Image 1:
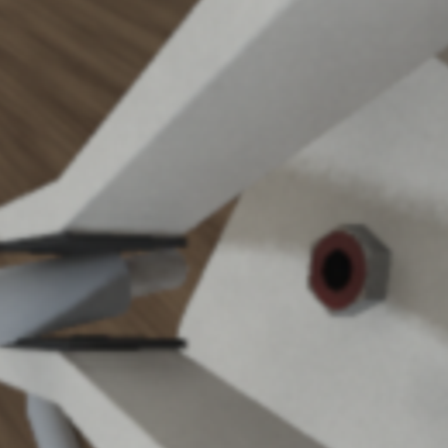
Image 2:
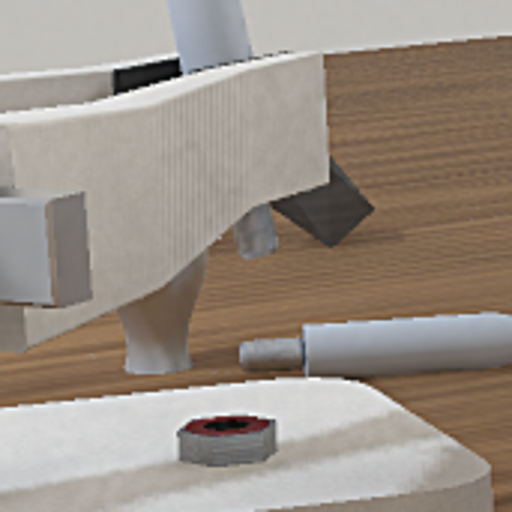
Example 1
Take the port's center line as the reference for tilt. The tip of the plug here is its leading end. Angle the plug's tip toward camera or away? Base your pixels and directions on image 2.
away

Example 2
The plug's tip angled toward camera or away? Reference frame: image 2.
toward

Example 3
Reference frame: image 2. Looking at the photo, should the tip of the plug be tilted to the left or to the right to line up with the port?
To the left.

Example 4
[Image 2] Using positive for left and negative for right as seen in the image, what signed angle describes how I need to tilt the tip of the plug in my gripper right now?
9°

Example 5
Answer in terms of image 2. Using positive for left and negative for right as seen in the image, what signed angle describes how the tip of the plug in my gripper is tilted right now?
-9°

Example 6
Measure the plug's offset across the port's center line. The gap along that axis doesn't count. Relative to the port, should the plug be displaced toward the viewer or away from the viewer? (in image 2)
Toward the viewer

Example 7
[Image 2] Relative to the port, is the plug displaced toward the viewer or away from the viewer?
Away from the viewer

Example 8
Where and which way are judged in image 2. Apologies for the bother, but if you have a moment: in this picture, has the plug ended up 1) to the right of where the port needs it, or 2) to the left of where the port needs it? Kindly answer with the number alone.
1

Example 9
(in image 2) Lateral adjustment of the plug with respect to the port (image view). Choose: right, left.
Left

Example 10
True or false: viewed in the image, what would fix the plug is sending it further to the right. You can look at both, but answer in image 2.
False
